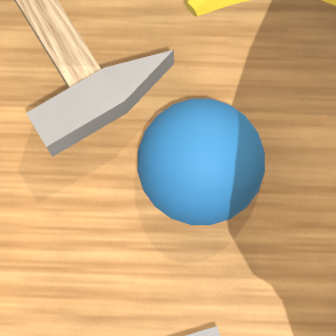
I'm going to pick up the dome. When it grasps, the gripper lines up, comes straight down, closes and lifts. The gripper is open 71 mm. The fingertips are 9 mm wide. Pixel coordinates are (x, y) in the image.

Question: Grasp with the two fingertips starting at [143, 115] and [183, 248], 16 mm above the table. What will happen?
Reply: It slips out as the fingers close.
